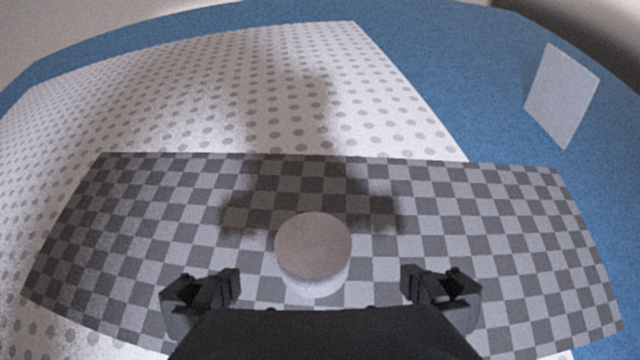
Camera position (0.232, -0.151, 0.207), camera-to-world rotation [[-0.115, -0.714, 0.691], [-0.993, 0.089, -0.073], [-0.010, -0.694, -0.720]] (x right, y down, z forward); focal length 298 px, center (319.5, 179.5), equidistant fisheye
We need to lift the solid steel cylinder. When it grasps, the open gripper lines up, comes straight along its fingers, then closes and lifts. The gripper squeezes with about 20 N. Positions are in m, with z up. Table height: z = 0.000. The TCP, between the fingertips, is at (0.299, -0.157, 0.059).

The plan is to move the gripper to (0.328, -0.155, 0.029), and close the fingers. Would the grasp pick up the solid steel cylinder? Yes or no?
Yes

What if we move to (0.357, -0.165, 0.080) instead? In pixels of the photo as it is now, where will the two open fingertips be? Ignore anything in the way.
(250, 178) and (393, 175)

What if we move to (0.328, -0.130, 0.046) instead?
(206, 250) and (341, 250)

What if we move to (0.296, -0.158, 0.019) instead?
(256, 309) and (388, 306)
